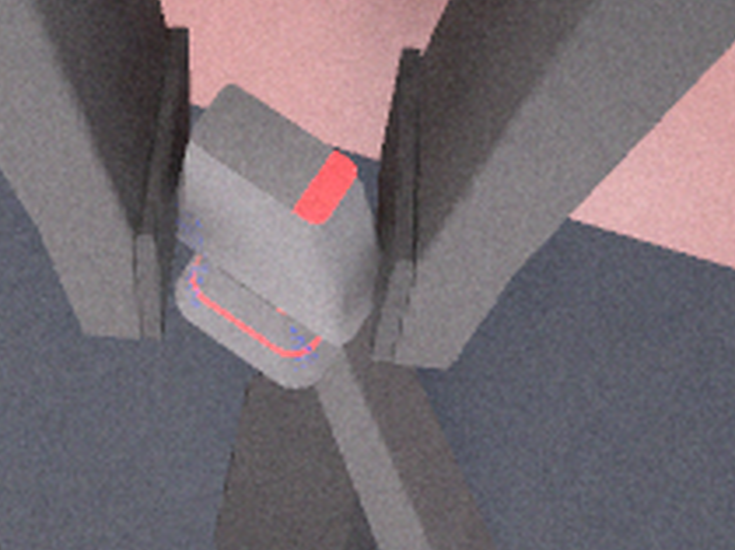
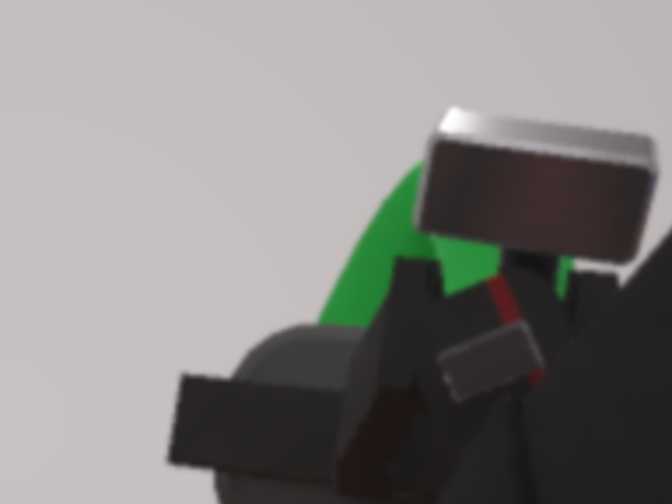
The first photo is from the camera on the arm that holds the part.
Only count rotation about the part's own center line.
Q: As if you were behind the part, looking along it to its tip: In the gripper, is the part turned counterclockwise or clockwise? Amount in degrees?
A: clockwise, 29°

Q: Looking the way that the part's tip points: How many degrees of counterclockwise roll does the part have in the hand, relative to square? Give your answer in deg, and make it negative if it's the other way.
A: -29

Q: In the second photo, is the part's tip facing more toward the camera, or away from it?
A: toward
